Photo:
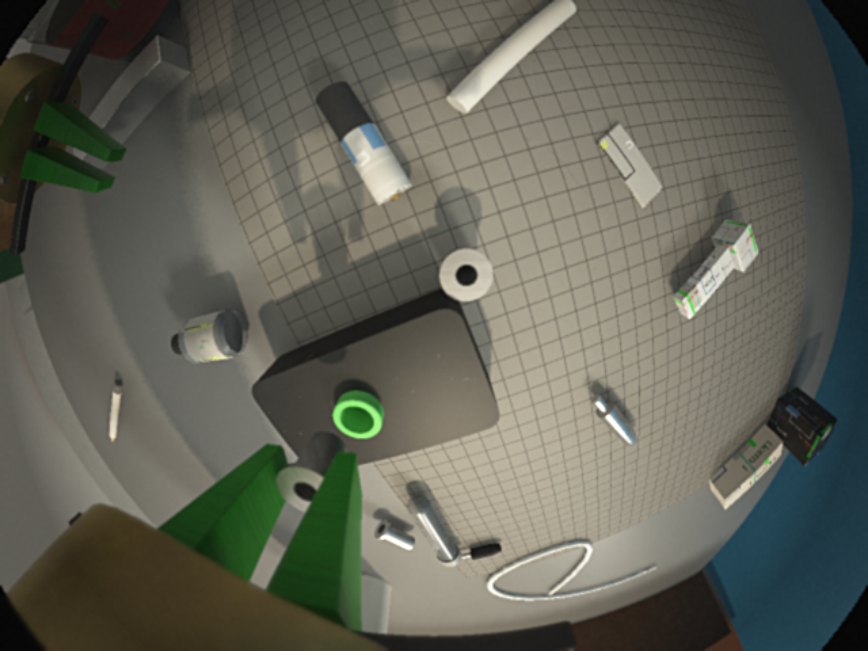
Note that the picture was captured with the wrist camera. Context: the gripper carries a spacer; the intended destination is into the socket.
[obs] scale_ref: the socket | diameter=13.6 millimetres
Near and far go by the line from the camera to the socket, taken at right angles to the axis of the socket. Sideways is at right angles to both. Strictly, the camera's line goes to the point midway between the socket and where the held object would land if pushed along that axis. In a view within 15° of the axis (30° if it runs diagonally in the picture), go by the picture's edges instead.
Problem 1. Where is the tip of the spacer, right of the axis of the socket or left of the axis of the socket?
left
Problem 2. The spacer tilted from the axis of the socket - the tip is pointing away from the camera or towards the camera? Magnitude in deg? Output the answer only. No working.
away, 8°
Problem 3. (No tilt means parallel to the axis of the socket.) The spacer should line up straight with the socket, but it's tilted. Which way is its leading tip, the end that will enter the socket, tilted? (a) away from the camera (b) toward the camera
a
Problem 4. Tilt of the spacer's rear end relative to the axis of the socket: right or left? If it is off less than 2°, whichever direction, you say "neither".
left
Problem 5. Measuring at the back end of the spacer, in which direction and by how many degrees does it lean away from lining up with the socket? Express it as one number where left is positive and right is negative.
+3°
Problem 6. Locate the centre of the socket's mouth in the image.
(356, 420)
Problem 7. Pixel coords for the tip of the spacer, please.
(328, 448)
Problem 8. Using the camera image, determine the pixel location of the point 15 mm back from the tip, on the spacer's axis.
(313, 476)
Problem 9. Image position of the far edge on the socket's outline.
(352, 432)
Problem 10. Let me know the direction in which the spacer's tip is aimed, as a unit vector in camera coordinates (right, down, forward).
[0.00, -0.22, 0.98]
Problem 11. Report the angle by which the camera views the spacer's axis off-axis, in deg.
40°
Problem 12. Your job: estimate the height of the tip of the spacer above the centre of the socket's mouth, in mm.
19.2 mm
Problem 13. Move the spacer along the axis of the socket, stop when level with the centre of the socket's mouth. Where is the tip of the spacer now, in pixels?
(342, 413)
